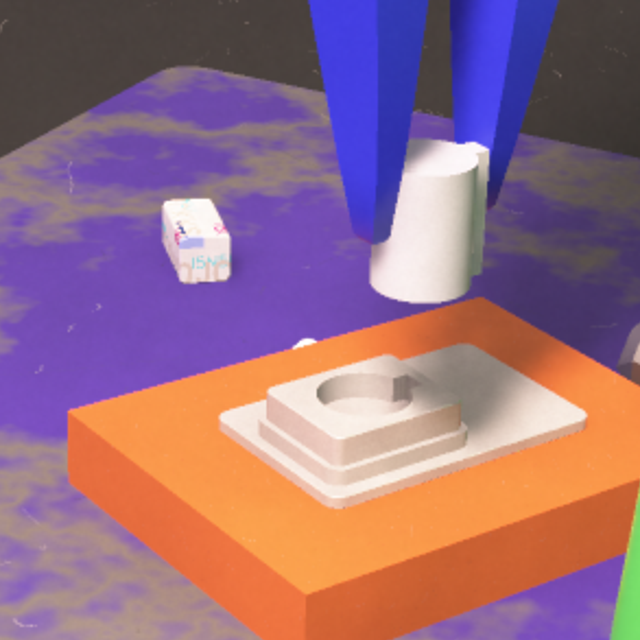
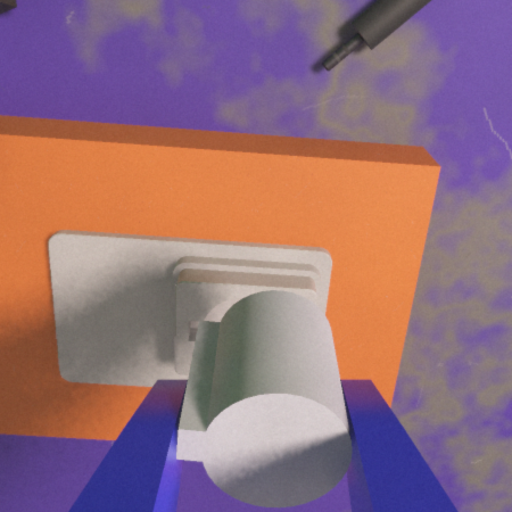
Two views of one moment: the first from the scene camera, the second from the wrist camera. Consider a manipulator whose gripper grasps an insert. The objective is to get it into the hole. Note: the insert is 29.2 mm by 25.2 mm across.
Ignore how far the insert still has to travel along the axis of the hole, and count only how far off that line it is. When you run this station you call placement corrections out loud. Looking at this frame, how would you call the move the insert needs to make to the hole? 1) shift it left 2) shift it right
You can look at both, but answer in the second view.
1
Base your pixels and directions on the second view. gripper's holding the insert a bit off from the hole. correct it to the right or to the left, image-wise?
to the left
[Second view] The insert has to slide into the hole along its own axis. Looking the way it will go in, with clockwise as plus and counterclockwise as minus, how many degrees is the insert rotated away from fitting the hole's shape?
+3°
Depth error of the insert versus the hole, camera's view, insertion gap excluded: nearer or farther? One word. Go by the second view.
nearer
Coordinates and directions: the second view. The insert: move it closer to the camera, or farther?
Farther
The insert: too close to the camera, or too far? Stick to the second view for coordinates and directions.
Too close
